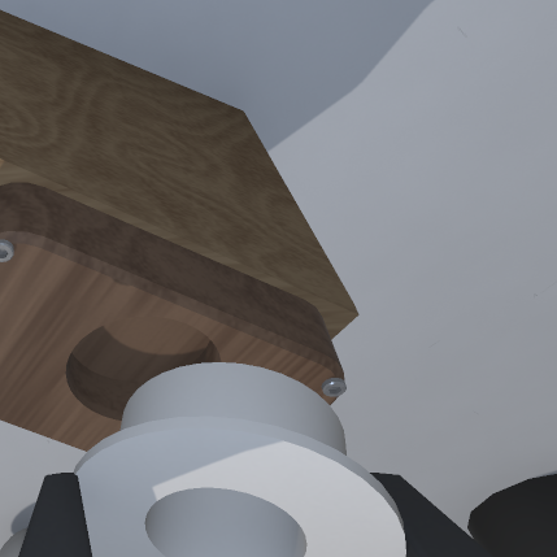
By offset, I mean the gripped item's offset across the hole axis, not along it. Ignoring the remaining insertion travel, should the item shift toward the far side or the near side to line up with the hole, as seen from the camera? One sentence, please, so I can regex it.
It should shift toward the far side.
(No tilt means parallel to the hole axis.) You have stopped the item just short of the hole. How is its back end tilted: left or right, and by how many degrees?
Left, 11°
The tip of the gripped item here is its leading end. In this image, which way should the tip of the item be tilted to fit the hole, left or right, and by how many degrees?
Left, 11 degrees
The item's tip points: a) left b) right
b
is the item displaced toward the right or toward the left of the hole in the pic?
toward the right
